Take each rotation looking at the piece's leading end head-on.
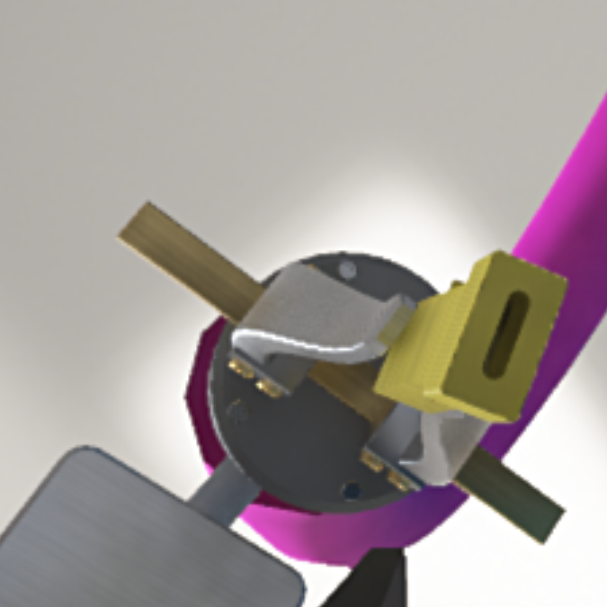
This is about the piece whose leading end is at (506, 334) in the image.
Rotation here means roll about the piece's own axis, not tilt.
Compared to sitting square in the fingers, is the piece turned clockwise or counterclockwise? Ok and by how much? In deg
Counterclockwise, 14°
